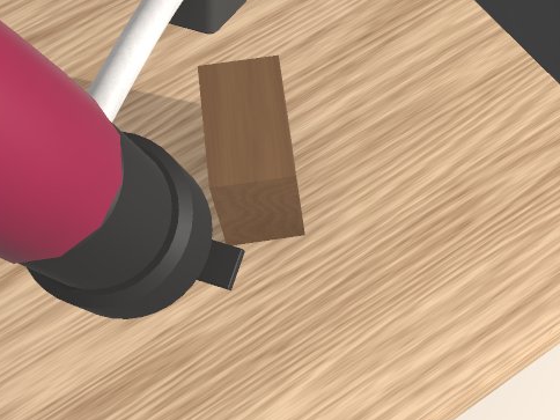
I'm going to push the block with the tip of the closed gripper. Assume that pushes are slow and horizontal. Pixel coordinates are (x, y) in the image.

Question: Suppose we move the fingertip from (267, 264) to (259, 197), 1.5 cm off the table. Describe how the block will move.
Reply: It slides along with almost no turn.

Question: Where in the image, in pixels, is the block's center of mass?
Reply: (252, 152)

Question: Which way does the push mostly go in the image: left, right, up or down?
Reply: up
